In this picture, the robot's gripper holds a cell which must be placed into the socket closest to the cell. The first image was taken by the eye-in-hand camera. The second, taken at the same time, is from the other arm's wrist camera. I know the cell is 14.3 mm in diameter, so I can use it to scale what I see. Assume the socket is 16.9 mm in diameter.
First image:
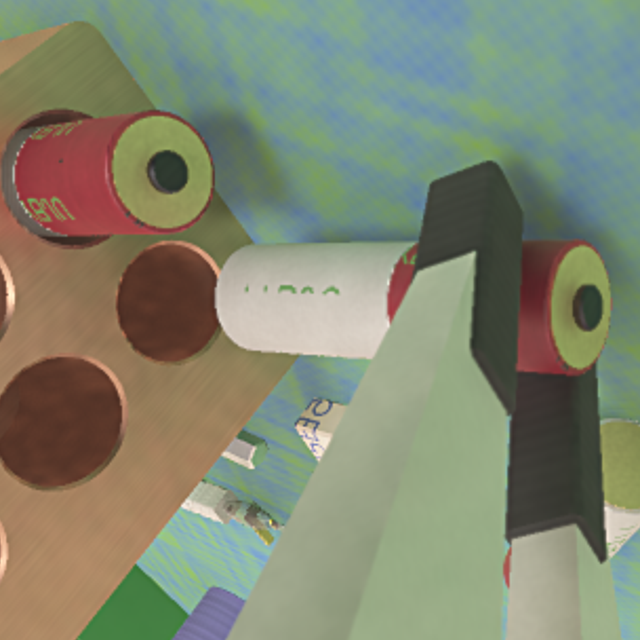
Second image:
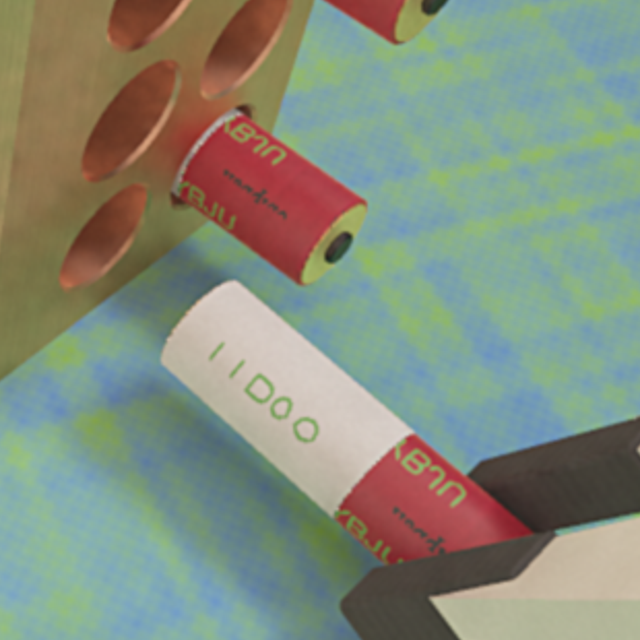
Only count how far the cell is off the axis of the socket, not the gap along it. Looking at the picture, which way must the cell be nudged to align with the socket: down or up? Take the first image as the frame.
Down

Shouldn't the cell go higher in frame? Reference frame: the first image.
No

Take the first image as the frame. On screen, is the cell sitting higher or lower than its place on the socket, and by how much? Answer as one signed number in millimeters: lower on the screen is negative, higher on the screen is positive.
+1.5 mm

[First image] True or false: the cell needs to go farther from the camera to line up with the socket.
False

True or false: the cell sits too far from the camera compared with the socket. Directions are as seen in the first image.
True

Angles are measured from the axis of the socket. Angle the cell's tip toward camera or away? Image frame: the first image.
away

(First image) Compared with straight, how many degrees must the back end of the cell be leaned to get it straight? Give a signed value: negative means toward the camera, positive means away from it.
-3°

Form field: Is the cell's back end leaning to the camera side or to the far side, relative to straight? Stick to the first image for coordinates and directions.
The back end leans 3° to the far side.
